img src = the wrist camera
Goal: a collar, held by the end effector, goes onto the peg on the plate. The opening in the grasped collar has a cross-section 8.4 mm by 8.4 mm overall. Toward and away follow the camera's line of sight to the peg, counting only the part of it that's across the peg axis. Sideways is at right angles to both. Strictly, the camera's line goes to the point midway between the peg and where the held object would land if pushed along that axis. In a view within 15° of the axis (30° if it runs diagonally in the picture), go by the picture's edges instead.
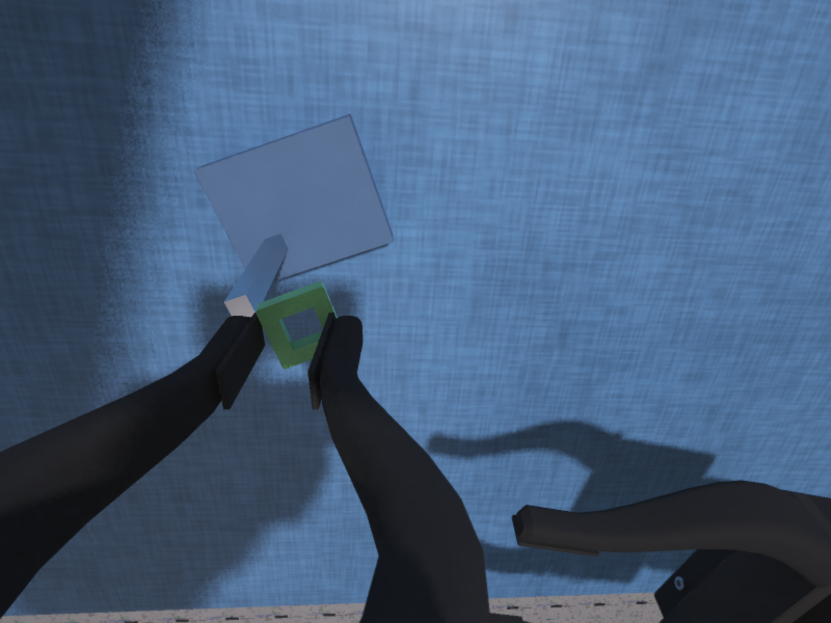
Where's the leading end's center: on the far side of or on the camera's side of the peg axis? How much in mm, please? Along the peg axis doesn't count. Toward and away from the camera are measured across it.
10 mm to the camera's side
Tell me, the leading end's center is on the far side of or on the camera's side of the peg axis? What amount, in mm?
10 mm to the camera's side
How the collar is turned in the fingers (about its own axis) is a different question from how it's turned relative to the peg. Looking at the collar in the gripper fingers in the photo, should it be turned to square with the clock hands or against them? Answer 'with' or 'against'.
with
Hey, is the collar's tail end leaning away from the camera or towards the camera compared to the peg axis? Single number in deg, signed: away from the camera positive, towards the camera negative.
-9
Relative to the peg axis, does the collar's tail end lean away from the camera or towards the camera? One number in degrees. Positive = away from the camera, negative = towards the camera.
-9
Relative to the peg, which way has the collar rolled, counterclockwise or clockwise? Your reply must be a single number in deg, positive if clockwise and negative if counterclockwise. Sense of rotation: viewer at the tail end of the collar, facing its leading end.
1
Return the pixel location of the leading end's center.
(302, 321)
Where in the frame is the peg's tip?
(240, 308)
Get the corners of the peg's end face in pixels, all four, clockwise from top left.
(223, 302), (245, 294), (256, 314), (234, 321)
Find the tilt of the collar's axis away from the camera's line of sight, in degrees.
22
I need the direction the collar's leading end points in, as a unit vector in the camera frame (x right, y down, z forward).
[-0.24, -0.35, 0.91]
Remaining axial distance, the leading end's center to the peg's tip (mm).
13 mm
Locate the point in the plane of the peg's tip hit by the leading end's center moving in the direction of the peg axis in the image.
(309, 298)
